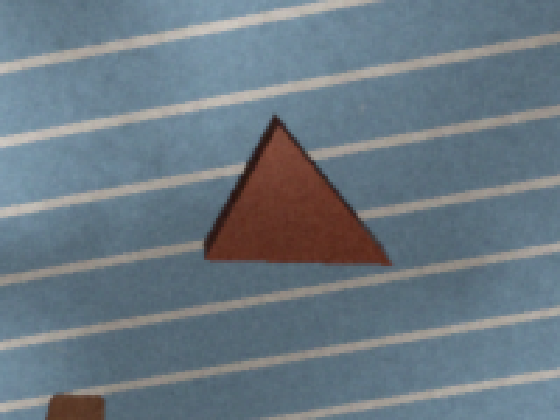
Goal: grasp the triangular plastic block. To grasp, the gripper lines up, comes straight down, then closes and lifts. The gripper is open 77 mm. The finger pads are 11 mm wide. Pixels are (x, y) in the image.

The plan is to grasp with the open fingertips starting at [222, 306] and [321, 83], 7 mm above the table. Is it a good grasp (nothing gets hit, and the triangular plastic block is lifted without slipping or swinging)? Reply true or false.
true
